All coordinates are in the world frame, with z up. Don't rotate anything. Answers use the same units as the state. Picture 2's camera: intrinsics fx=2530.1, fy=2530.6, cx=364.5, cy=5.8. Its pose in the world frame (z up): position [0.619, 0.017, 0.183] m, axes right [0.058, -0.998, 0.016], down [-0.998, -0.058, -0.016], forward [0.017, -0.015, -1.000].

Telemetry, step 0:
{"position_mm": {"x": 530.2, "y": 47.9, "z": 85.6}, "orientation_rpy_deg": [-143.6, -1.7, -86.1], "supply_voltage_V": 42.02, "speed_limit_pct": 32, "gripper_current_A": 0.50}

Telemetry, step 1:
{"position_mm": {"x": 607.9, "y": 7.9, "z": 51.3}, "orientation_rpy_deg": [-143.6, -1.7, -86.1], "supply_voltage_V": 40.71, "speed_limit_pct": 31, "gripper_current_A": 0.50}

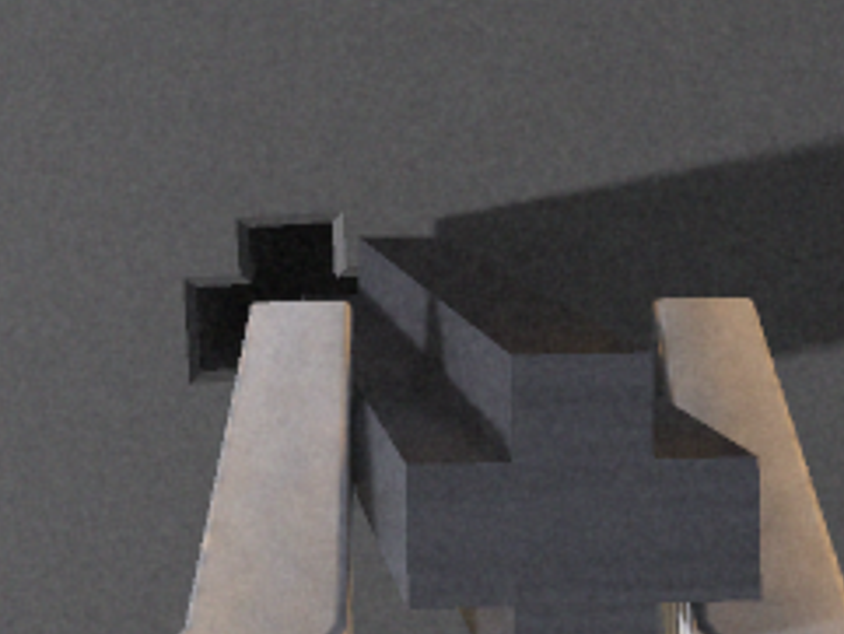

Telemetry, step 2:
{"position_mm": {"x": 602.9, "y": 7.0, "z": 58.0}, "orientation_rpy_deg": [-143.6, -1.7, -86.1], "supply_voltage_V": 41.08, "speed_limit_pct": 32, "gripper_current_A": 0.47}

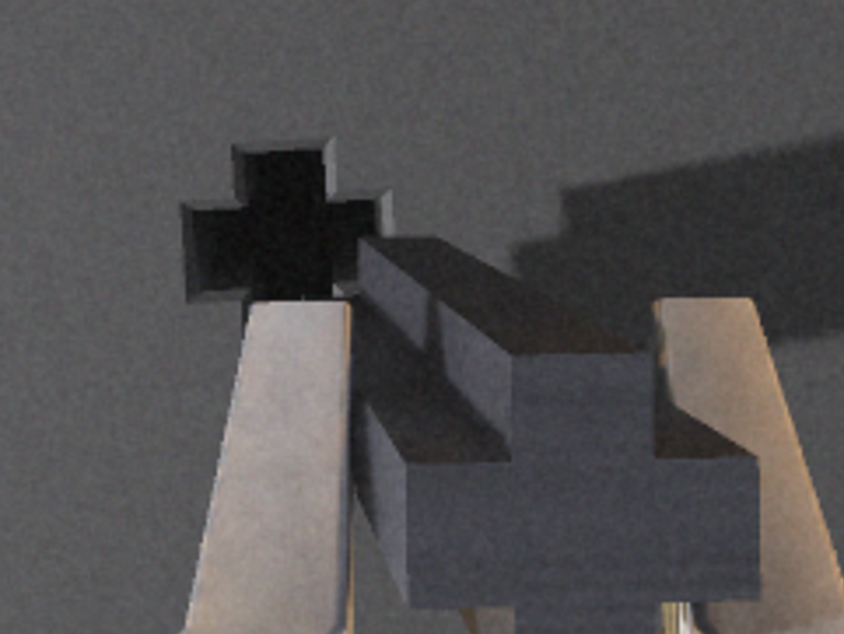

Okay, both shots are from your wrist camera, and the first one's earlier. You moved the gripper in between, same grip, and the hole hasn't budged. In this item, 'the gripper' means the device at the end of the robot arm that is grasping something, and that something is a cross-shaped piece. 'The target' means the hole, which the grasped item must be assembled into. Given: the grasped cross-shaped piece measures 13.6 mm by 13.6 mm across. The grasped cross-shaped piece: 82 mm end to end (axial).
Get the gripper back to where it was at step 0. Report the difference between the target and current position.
{"x": -72.7, "y": 40.9, "z": 27.6}
